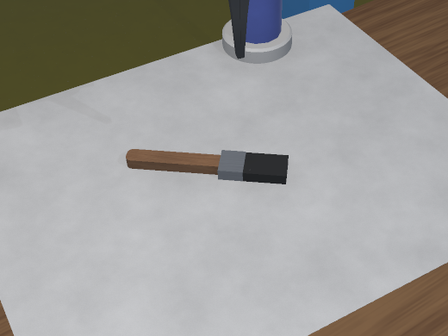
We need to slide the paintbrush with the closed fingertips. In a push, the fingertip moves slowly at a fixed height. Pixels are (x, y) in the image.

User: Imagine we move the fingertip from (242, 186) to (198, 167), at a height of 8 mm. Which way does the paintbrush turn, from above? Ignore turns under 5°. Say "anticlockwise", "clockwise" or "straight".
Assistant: straight
